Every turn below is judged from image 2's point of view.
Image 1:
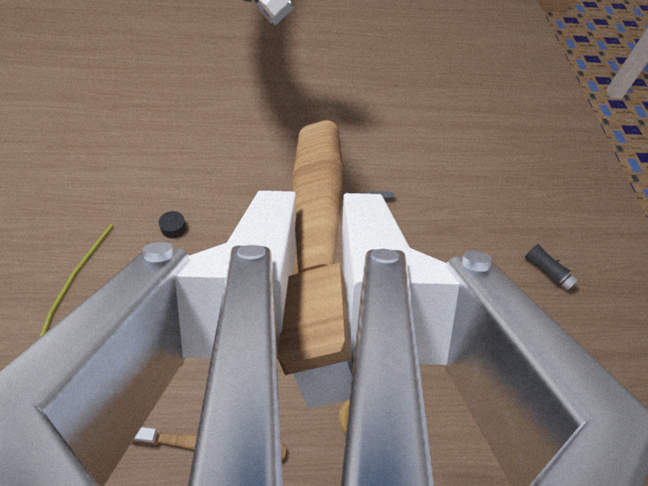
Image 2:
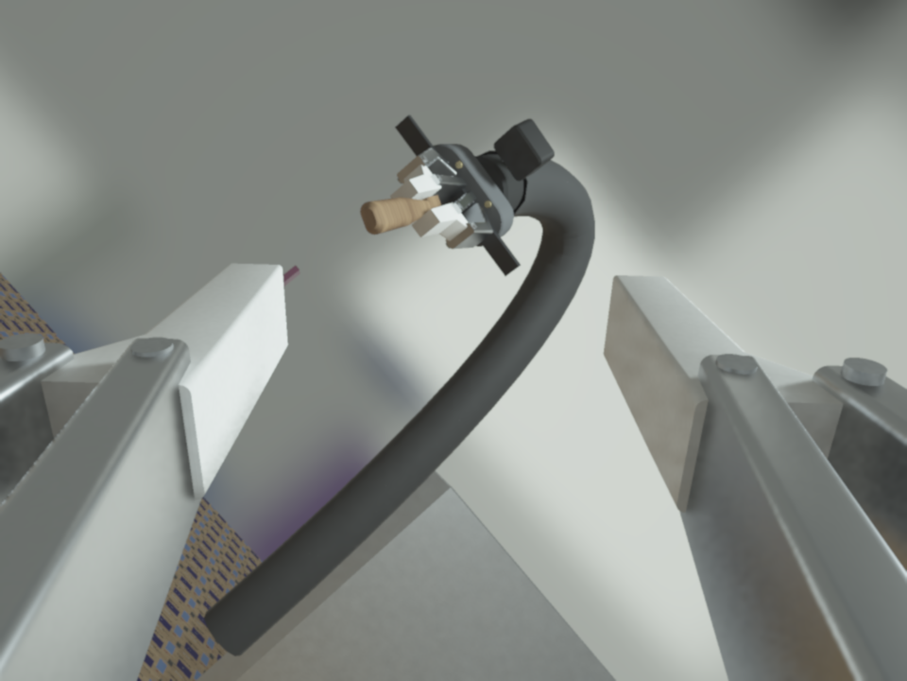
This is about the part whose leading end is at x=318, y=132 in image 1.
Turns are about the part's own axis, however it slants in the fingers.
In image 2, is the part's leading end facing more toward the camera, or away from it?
toward
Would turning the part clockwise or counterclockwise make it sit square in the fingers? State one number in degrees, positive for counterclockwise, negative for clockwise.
18
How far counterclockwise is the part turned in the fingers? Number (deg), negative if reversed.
-18
